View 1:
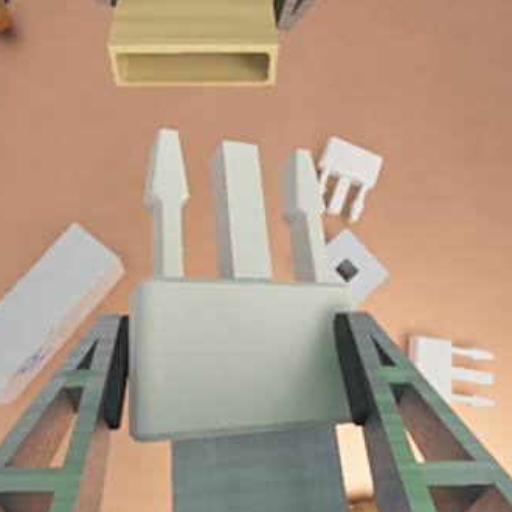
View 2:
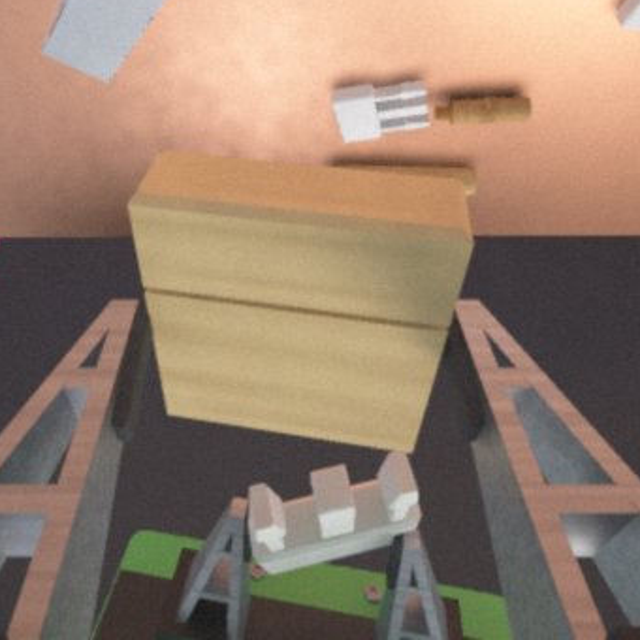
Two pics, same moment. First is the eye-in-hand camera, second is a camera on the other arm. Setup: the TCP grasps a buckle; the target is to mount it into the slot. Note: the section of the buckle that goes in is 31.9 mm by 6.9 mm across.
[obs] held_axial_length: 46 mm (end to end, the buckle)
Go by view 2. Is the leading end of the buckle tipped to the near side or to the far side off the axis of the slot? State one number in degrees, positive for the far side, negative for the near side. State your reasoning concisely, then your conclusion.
Leading end at [332, 488]
30 mm back along its center line: [334, 520]
If it were straight, that would be at [322, 558]
The difference has a component of 37.0 px to the far side
At about 5.17 px/mm, that's 37.0 / 5.17 = 7.2 mm
Its tail end leans asin(7.2 / 30) = 14° that way, so its leading end points to the near side
So: -14
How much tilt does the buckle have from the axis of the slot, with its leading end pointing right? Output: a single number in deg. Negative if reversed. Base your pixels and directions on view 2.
-4
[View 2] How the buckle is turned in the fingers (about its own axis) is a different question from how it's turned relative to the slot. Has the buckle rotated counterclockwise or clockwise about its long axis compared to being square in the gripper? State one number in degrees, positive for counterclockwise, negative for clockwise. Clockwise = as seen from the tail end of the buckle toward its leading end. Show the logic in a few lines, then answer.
Across its leading end, its midline runs from [251, 508] to [411, 469]
Square in the fingers, that would run from [252, 476] to [416, 501]
So it's rolled about 20° clockwise
So: -20
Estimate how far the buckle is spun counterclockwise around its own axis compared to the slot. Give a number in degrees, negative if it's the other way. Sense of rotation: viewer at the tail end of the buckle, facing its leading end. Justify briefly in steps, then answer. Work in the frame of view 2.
Across its leading end, its midline runs from [251, 508] to [411, 469]
Matched to the slot, that would run from [251, 476] to [416, 501]
So it's rolled about 20° clockwise
So: -20
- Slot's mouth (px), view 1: [193, 67]
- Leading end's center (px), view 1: [232, 150]
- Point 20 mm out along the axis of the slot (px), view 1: [190, 132]
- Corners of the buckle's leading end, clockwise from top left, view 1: [159, 128], [311, 151], [293, 169], [150, 150]
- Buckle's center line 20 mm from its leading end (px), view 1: [242, 255]
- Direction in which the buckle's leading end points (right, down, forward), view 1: [-0.07, -0.92, 0.39]
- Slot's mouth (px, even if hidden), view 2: [291, 402]
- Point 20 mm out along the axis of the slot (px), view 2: [288, 469]
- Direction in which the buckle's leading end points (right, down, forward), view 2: [-0.09, -0.64, -0.77]
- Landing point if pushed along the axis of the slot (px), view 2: [343, 409]
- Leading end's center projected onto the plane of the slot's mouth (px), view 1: [230, 68]
